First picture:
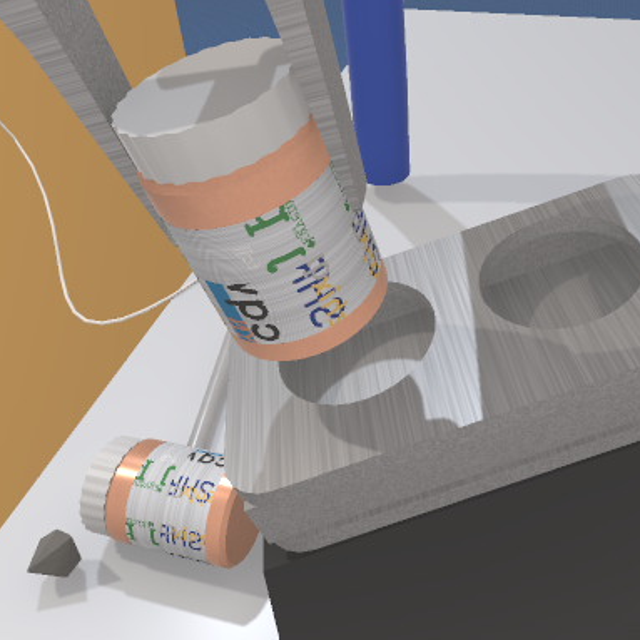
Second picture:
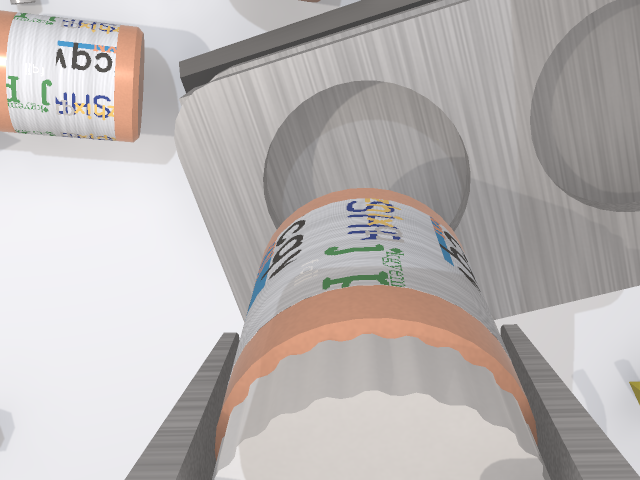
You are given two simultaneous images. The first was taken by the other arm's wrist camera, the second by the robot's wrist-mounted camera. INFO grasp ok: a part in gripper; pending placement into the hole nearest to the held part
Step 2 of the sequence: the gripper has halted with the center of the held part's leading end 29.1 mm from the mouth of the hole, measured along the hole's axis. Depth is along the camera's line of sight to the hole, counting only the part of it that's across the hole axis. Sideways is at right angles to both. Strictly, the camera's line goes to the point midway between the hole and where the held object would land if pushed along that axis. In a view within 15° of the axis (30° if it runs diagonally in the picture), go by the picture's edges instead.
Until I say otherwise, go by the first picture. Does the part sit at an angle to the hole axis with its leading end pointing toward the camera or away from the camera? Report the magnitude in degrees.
1.2° away

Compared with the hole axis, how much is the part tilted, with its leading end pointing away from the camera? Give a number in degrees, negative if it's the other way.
1.2

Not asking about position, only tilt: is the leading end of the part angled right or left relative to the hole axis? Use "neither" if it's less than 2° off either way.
neither

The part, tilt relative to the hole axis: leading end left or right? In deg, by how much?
0.8° left

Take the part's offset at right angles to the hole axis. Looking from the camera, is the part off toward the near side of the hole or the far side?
Near side

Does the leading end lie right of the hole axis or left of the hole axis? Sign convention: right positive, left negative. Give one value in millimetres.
-7

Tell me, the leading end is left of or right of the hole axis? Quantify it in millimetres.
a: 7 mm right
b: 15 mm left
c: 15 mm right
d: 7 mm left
d
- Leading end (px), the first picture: (311, 302)
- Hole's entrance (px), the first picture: (356, 338)
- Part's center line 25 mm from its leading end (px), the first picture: (278, 234)
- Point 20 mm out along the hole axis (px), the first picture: (334, 292)
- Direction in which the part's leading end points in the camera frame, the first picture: [0.26, 0.76, 0.60]
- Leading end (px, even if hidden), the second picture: (363, 283)
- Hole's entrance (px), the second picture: (365, 185)
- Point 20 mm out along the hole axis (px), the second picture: (367, 212)
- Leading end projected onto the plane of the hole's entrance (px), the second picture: (362, 234)
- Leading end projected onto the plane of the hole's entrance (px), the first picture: (346, 371)

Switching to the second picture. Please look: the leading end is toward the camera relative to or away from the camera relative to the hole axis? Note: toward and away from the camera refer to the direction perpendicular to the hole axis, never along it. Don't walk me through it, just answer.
Away

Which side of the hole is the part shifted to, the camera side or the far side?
The far side, 13 mm.
